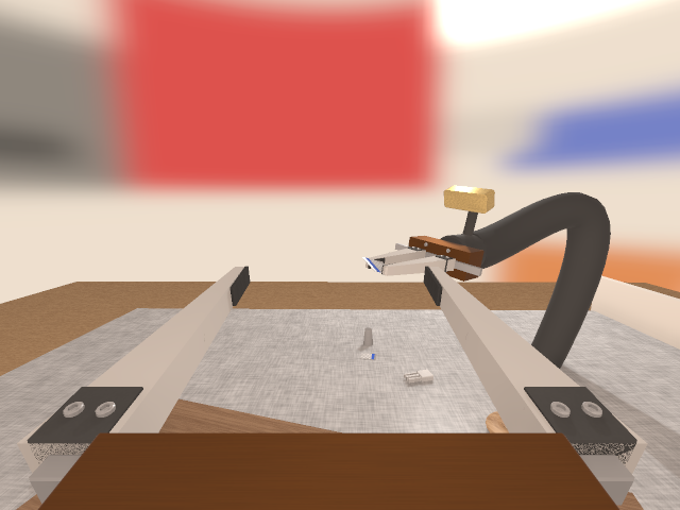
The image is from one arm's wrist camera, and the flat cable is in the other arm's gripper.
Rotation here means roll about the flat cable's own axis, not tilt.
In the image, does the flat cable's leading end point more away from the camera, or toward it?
toward
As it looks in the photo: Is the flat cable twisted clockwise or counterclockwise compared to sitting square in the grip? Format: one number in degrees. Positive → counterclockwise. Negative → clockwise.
-23
